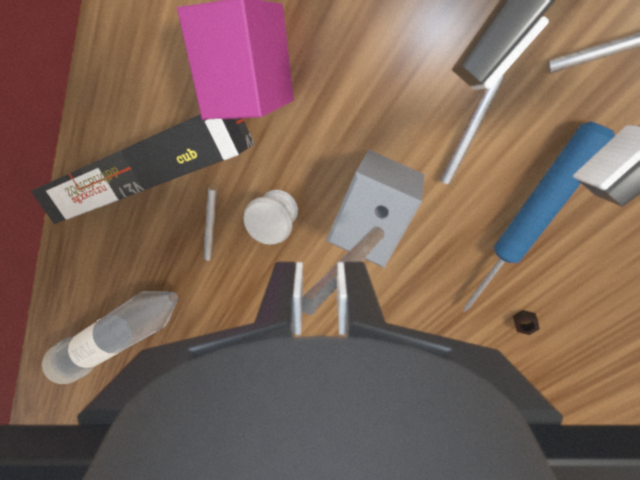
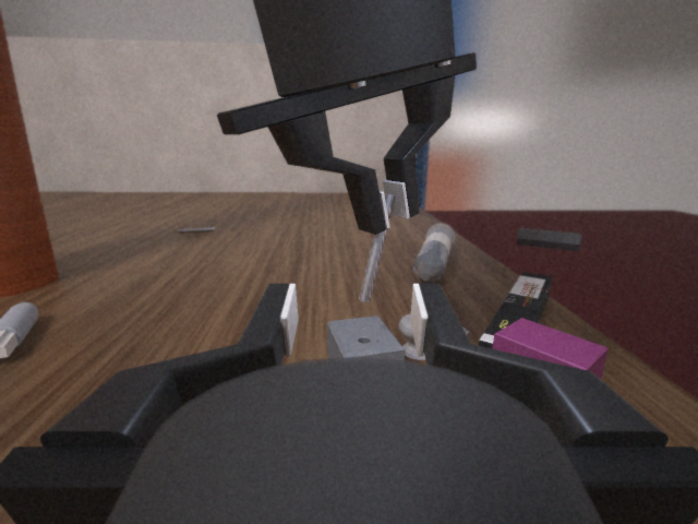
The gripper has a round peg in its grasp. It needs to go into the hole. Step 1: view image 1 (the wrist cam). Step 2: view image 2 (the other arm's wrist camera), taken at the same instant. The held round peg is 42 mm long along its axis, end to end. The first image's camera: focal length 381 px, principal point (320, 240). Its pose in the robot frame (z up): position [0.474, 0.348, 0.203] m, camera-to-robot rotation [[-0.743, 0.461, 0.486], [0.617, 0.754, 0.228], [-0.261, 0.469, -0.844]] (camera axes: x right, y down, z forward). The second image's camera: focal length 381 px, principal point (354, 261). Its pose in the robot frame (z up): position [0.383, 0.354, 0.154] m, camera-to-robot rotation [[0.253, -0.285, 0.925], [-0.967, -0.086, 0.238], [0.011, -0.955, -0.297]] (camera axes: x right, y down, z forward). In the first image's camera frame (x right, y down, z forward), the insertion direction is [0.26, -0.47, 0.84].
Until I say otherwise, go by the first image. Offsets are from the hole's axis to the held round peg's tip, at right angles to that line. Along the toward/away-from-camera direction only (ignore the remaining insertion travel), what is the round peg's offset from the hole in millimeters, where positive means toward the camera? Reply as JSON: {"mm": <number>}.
{"mm": 1.2}
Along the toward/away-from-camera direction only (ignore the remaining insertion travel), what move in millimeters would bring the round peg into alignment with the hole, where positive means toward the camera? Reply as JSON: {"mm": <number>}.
{"mm": -1.2}
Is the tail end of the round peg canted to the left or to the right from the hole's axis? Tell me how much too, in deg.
15.2° left
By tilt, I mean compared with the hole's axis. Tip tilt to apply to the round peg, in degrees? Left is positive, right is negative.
+15.2°
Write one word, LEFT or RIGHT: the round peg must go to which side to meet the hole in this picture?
LEFT
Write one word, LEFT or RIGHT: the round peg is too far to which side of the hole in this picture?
RIGHT
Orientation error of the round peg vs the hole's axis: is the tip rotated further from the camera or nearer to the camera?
nearer
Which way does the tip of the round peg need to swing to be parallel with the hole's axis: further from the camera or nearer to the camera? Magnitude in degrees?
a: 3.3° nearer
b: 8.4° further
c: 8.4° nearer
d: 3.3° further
d
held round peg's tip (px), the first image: (377, 233)
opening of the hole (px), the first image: (381, 212)
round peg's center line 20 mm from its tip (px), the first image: (349, 262)
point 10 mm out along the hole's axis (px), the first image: (377, 224)
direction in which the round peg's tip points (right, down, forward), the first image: [0.51, -0.42, 0.75]
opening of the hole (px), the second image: (364, 339)
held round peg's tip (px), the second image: (364, 300)
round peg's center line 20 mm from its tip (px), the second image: (376, 251)
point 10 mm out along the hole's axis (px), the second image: (364, 317)
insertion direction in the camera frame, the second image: [-0.01, 0.95, 0.30]
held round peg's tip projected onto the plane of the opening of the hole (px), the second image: (363, 341)
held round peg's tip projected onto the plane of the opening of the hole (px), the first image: (384, 210)
